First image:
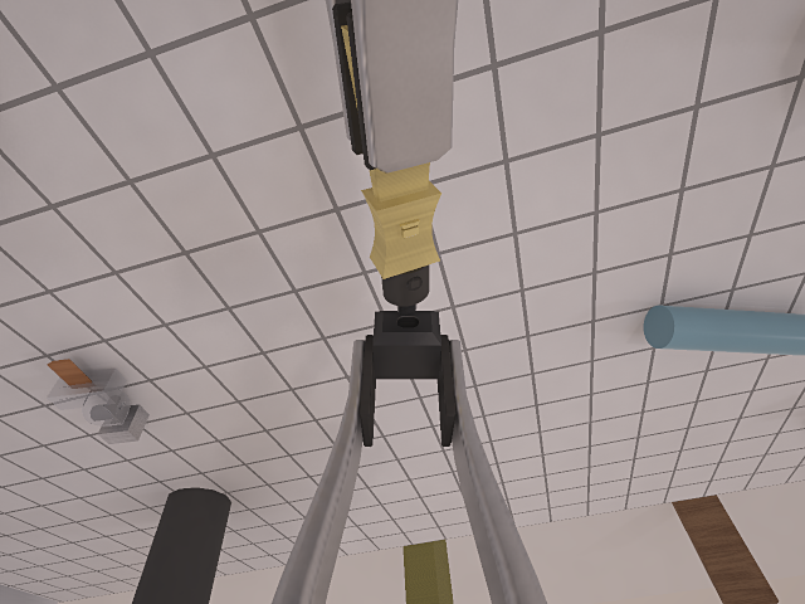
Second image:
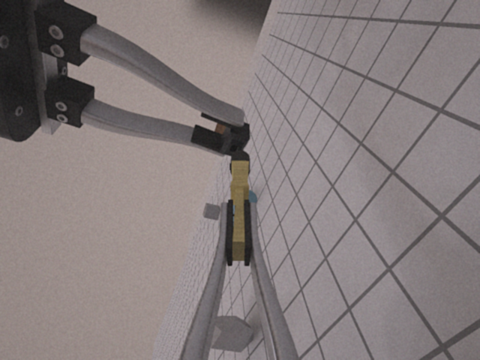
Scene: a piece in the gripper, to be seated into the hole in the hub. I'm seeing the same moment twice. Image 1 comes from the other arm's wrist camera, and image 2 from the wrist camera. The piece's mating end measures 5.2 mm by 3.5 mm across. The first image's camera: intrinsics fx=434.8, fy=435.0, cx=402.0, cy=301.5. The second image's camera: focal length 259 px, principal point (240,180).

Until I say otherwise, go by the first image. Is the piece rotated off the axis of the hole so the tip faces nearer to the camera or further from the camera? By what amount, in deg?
1.3° further
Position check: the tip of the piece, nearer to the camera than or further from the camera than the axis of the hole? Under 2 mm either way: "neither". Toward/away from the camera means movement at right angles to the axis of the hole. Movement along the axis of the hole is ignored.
further
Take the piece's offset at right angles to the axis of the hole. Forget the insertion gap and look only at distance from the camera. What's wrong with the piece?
Too far from the camera.
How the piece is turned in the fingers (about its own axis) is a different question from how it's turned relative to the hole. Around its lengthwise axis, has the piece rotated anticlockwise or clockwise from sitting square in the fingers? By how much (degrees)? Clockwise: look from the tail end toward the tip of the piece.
0.0°
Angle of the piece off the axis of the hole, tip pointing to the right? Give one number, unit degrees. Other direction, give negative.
2.6
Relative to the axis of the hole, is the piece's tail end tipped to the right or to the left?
left
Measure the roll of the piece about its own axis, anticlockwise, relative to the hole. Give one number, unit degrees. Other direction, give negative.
23.5
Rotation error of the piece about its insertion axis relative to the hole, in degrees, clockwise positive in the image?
-23.5
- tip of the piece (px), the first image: (407,309)
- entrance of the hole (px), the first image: (408,321)
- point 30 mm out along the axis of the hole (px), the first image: (409,218)
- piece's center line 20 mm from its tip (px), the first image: (403,246)
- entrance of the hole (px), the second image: (233,148)
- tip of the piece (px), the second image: (240,151)
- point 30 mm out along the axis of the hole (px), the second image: (231,189)
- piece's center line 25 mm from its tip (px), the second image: (239,182)
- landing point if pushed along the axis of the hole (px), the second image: (240,150)
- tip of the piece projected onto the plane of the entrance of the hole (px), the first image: (407,310)
